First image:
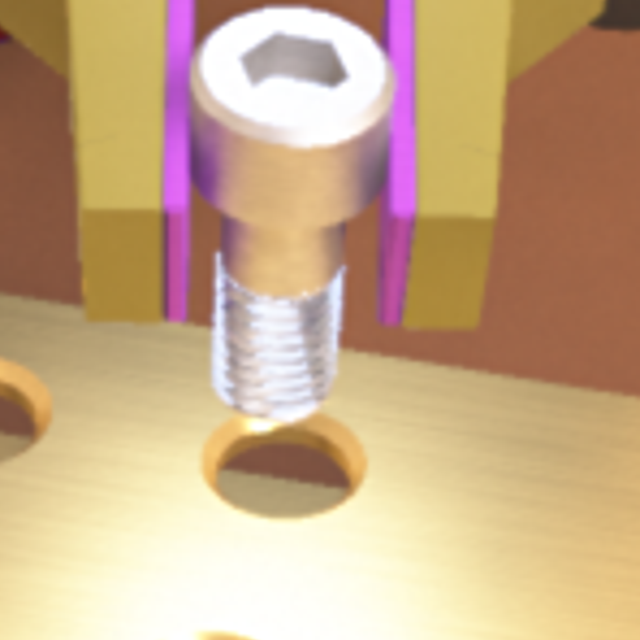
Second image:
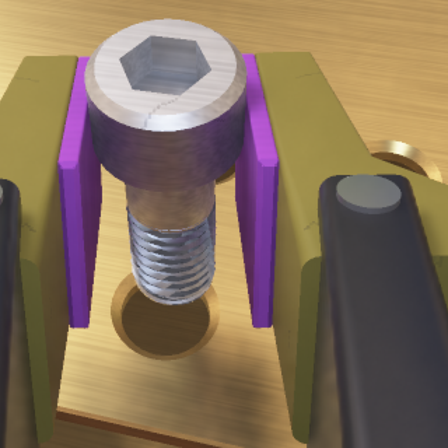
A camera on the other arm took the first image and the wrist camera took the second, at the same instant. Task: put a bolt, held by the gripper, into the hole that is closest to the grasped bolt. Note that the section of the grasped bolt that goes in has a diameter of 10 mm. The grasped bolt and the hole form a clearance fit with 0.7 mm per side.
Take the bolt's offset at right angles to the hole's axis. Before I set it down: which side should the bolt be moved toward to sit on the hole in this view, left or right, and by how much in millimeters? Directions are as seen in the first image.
Right, 1.1 millimeters
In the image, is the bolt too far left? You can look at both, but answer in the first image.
Yes
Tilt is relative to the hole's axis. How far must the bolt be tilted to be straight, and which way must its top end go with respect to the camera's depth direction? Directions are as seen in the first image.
3 degrees, top end away from the camera
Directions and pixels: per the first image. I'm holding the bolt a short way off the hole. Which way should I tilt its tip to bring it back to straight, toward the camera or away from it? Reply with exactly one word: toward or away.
toward
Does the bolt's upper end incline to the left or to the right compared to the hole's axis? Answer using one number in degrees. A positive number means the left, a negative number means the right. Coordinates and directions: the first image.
-1
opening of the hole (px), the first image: [284, 462]
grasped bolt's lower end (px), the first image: [273, 383]
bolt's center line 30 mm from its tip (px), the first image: [291, 104]
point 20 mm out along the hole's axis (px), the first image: [291, 278]
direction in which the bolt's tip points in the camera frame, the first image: [-0.14, 0.73, 0.67]
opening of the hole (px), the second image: [165, 309]
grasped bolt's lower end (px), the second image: [173, 271]
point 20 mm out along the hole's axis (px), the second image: [163, 217]
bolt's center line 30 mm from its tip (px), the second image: [166, 92]
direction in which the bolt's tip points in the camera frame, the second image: [0.06, 0.73, 0.68]
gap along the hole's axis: 8.8 mm
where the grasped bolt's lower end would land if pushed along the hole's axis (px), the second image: [174, 309]
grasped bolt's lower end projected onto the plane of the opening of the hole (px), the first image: [270, 462]
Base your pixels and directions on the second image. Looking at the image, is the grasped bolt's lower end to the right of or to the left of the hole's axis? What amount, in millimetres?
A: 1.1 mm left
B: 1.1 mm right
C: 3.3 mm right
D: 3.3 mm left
B
